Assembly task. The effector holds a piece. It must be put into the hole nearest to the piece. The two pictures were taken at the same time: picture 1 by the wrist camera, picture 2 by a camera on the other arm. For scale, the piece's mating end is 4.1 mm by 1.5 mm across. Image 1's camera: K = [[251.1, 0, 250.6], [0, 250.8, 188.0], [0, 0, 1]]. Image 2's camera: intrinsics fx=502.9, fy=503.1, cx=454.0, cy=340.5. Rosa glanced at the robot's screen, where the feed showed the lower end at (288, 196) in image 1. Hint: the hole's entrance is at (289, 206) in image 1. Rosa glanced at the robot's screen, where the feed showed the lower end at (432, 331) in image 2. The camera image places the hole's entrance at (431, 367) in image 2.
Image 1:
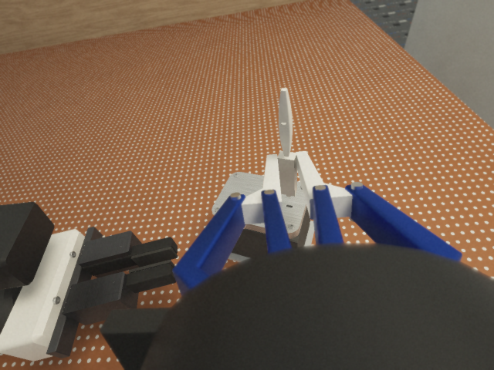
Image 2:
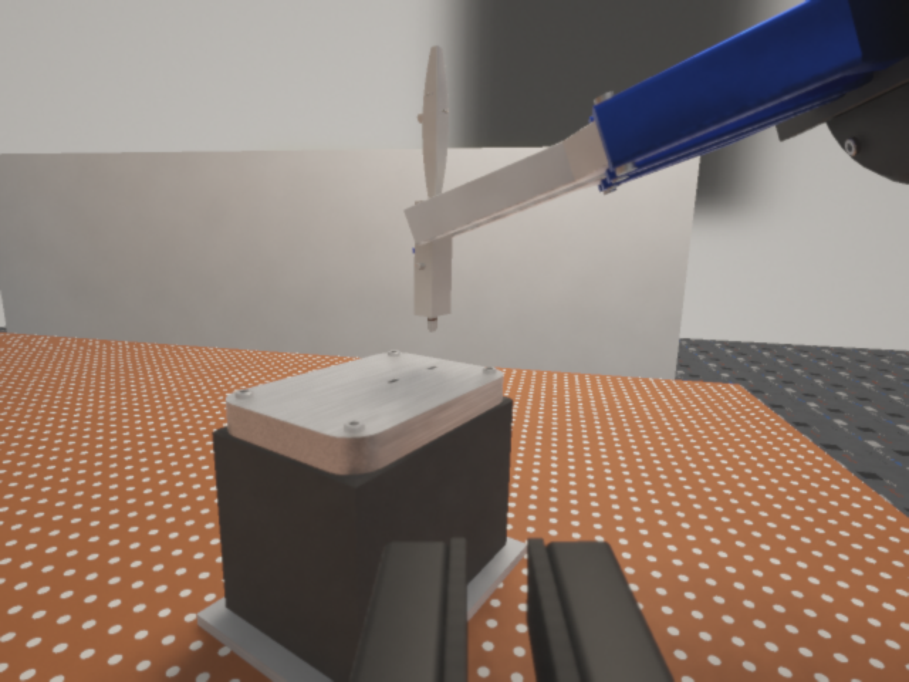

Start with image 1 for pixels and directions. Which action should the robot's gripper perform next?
It's lined up and straight, so slide it straight in.
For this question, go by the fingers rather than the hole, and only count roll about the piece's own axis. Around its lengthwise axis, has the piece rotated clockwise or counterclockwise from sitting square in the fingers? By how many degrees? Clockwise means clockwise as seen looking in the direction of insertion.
Unclear from this view: probably between 27.0° clockwise and 16.0° counterclockwise. A closer look or another angle would help.
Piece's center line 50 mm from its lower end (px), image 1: (286, 142)
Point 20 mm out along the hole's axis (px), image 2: (432, 306)
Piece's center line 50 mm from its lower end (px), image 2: (434, 167)
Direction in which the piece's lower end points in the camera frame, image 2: [-0.02, 0.98, 0.20]
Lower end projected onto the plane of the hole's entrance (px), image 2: (431, 367)
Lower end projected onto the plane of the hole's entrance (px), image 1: (289, 206)
